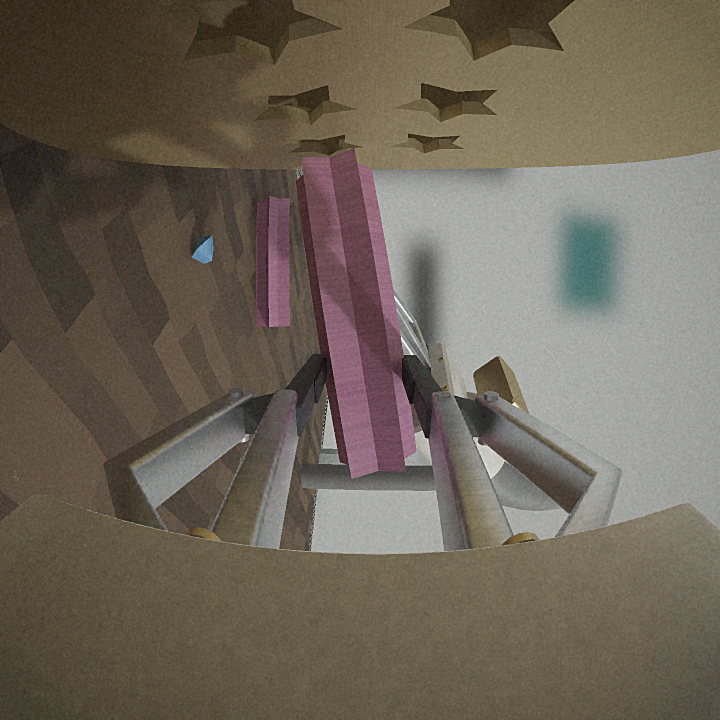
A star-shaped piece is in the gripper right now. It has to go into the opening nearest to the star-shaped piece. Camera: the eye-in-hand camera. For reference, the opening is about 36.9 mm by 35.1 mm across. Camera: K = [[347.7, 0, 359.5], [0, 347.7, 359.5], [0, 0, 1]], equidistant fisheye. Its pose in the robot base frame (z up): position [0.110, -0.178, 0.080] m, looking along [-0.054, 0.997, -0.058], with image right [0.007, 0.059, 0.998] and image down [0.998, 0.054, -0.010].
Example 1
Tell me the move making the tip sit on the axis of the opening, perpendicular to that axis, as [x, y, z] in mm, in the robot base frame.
[-0.9, 2.2, -3.9]
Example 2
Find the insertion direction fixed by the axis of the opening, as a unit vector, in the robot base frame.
[-0.93, -0.38, 0.00]
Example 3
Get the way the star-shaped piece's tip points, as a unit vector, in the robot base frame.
[-0.98, -0.14, -0.14]
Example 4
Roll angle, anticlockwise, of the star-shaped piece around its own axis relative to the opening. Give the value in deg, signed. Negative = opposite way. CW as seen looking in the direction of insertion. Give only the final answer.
-2
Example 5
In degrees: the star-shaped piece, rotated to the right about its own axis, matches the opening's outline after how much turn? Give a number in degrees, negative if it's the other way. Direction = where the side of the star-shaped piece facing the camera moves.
-2
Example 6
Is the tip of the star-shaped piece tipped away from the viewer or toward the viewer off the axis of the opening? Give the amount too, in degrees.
Away, 15 degrees
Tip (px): [331, 168]
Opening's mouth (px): [323, 146]
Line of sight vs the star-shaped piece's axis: 62 degrees
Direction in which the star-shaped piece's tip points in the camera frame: [-0.16, -0.99, -0.07]
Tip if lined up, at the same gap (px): [324, 169]
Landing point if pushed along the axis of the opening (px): [331, 144]
